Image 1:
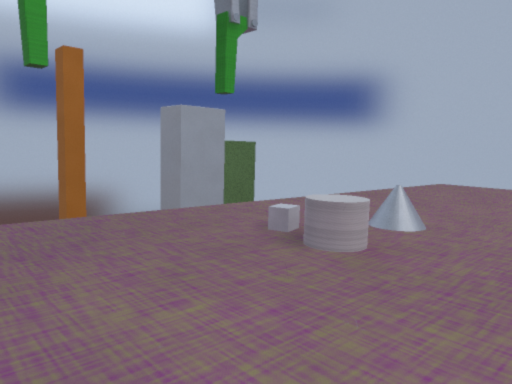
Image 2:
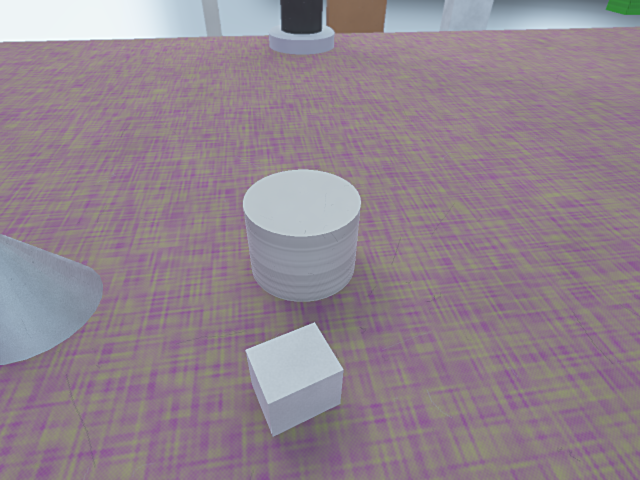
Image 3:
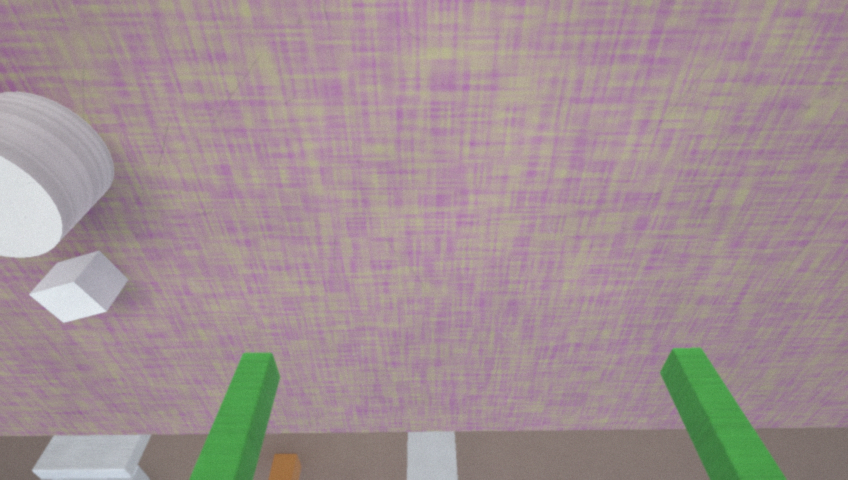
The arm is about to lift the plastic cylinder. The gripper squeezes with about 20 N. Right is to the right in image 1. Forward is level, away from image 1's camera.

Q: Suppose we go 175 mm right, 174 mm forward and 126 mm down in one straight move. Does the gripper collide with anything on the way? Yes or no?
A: Yes
